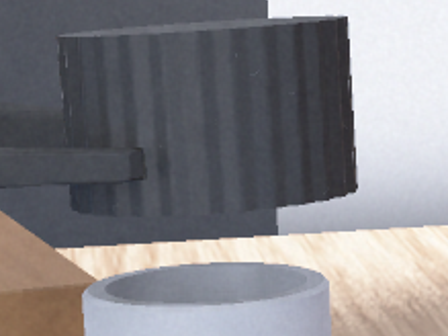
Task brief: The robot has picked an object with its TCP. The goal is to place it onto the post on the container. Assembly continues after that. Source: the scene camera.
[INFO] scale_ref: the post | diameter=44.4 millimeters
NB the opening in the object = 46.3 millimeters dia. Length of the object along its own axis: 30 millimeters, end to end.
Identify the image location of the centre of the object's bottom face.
(214, 198)
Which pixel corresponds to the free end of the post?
(205, 283)
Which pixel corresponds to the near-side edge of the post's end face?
(206, 305)
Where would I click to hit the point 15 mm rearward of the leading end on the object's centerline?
(208, 112)
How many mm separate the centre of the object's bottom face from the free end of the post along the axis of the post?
15.2 mm
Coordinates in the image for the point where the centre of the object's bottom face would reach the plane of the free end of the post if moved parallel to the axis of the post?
(218, 283)
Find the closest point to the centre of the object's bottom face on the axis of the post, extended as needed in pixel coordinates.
(201, 198)
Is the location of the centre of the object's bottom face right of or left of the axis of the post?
right
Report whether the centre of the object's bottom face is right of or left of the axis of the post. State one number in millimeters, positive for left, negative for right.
-2.3
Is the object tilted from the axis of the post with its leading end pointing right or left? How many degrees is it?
1° right
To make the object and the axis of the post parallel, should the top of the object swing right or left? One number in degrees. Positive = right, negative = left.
1
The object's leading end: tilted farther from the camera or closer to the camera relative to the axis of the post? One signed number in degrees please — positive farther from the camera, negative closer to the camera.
-2
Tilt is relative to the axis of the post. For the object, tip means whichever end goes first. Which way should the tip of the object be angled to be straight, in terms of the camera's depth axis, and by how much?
Away from the camera, 2°
